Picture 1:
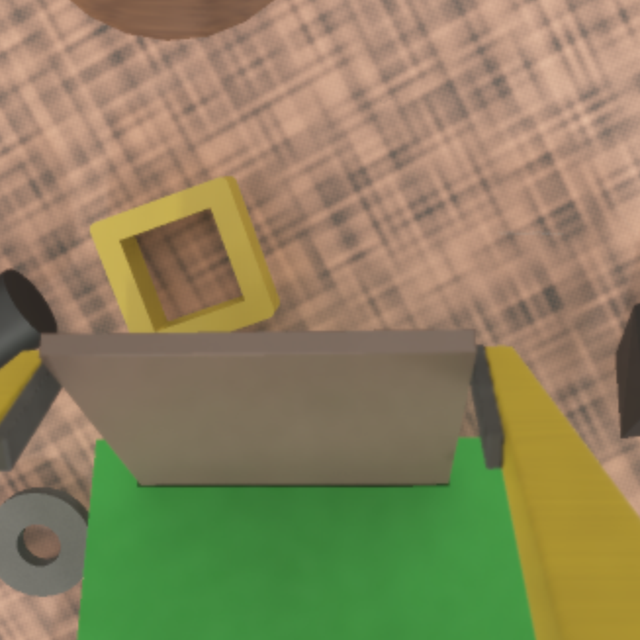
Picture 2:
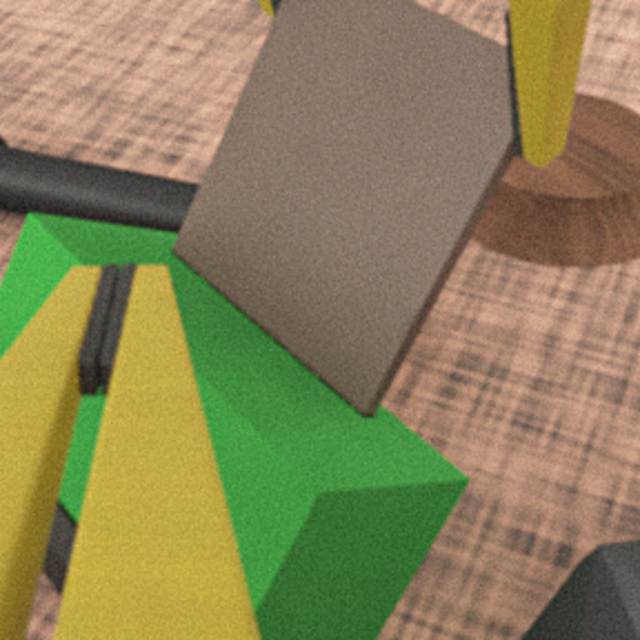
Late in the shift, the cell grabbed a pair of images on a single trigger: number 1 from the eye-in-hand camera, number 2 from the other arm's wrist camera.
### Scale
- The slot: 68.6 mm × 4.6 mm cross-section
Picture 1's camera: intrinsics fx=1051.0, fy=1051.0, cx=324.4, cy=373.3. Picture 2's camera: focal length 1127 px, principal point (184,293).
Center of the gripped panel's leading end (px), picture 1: (293,476)
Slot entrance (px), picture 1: (292,475)
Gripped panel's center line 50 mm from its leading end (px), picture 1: (271,397)
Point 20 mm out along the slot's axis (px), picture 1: (284,447)
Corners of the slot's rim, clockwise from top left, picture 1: (140,466), (448,464), (448,484), (138,486)
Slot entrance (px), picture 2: (264,326)
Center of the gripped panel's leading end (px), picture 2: (264,326)
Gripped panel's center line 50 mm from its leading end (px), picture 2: (365,118)
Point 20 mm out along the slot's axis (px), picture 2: (303,246)
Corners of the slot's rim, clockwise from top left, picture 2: (169,250), (183,251), (376,416), (362,416)
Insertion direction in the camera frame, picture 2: [-0.39, 0.86, 0.33]
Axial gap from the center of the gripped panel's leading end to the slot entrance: 0.2 mm
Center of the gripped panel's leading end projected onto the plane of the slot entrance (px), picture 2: (264,326)
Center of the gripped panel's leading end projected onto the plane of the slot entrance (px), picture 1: (293,476)

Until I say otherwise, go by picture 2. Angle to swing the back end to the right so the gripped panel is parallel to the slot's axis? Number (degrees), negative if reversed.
0.2

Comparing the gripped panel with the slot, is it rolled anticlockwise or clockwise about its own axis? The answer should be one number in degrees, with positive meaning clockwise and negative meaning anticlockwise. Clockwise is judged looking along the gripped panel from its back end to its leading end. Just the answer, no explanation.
0.0

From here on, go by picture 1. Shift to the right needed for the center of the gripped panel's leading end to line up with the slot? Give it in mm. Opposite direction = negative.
-0.2
